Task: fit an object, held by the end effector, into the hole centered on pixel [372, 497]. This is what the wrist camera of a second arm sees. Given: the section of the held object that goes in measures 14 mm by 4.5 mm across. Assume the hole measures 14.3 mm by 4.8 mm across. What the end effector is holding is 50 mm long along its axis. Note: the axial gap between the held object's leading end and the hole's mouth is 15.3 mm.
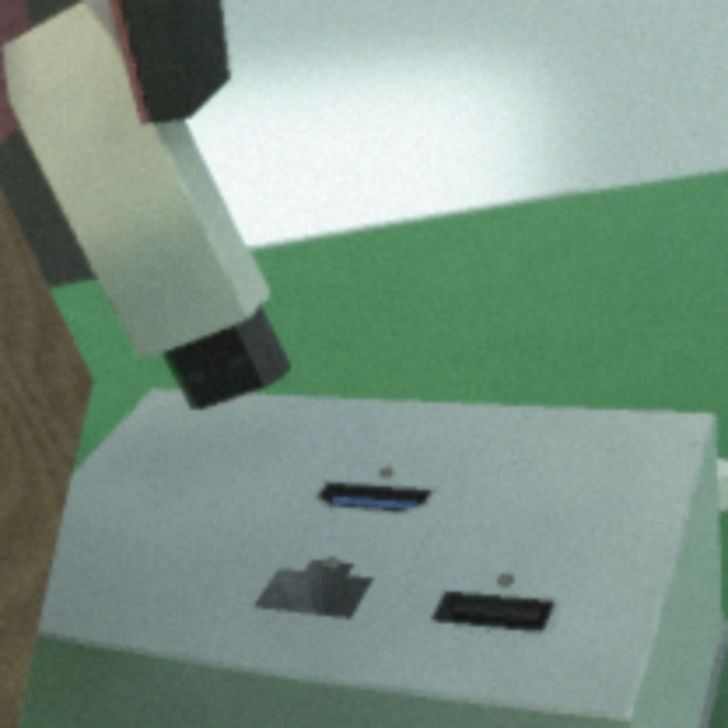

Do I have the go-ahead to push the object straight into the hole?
No. Tilt the object's rear end 13 degrees to the right and 13 degrees nearer to the camera, pivoting on its tip. Roll it 8 degrees clockwise, as seen from its rear end. Shift the object 13 mm to the right and 6 mm nearer to the camera. Then guide it straight in.
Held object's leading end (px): (238, 392)
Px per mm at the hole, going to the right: 8.0
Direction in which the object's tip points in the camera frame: [0.41, 0.87, 0.28]
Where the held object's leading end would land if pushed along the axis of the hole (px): (265, 494)
